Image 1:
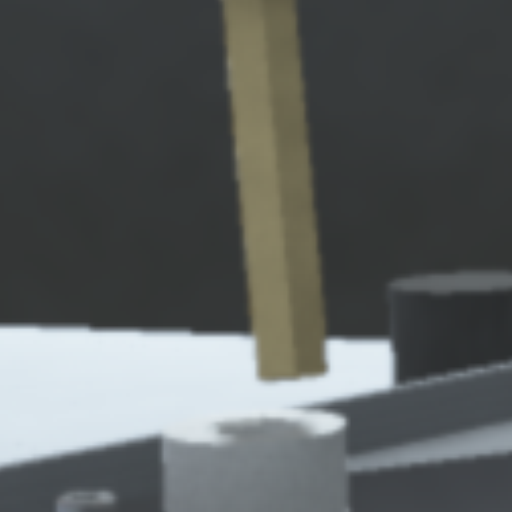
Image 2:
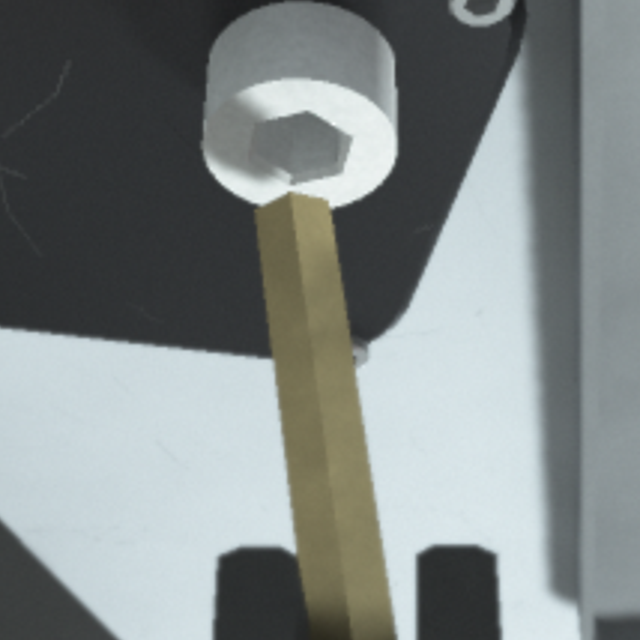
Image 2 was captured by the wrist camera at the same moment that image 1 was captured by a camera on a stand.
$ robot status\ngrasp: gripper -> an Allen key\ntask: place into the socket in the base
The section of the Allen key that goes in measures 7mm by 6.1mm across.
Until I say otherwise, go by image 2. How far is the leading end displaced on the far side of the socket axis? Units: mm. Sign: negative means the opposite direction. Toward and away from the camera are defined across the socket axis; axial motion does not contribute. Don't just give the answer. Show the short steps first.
Image 2: leading end at [292, 213], socket at [299, 149]
Image 1: leading end at [293, 379], socket at [253, 426]
Let g be the gap along the axis, d the offset away from image 2's camera, and s the offset to the right in image 2
s ≈ -0.4 mm
In image 2 it looks 5.2 mm out along the axis: 0.75 g + 0.67 d = 5.2
In image 1 it looks 3.6 mm across the axis (right is positive): 0.88 d - 0.48 s = 3.6
Solving: g = 3.5 mm, d = 3.9 mm
Answer: 3.9
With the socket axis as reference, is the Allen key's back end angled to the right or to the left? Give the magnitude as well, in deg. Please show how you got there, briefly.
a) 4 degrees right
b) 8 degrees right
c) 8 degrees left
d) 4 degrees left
Leading end at [292, 213]
30 mm back along its center line: [339, 548]
If it were straight, that would be at [281, 547]
The difference has a component of 57.8 px to the right
At about 14.13 px/mm, that's 57.8 / 14.13 = 4.1 mm
Its back end leans asin(4.1 / 30) = 8° that way, so its leading end points to the left
Answer: b
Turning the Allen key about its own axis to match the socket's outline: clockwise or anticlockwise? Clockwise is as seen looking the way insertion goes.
Clockwise
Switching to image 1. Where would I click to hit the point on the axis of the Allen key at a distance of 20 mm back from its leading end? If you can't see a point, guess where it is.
[271, 149]
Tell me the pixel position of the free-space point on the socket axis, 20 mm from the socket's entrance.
[244, 193]
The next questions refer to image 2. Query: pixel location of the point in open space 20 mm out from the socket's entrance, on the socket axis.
[293, 355]
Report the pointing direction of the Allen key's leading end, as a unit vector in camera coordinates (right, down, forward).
[-0.11, -0.86, 0.50]
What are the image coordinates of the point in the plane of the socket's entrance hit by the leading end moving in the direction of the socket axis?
[293, 180]
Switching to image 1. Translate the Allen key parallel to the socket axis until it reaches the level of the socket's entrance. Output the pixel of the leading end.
[294, 420]
